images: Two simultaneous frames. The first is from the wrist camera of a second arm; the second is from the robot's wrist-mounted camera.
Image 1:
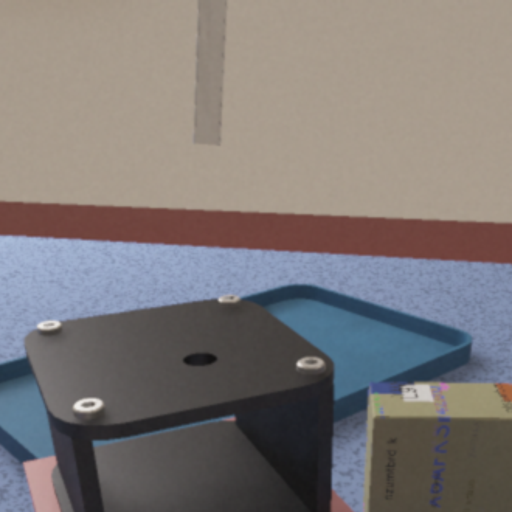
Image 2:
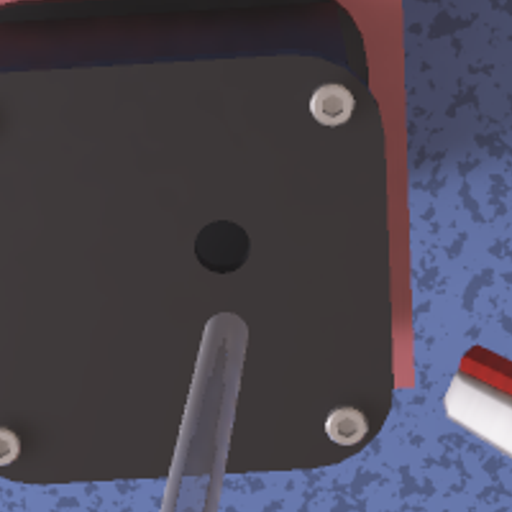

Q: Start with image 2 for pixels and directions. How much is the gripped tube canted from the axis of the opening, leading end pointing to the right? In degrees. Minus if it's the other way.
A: 3
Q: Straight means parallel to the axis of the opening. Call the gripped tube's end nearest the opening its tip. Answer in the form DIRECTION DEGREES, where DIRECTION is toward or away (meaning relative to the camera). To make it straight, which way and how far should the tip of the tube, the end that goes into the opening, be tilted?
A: toward 7
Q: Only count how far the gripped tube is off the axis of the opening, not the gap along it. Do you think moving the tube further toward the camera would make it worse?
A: Yes
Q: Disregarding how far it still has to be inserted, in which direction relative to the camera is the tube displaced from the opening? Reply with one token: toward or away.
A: toward
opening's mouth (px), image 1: (200, 359)
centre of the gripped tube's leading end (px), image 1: (206, 144)
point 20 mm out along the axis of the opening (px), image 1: (191, 245)
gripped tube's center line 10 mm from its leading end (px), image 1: (209, 71)
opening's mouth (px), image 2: (222, 247)
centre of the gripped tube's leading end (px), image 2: (226, 333)
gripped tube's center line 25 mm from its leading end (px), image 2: (211, 404)
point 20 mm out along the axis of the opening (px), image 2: (223, 312)
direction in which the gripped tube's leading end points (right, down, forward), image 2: [0.06, -0.27, 0.96]
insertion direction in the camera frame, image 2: [0.00, -0.40, 0.92]
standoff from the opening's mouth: 35.0 mm
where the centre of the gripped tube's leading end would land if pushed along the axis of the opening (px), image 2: (223, 215)
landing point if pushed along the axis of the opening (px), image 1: (219, 356)
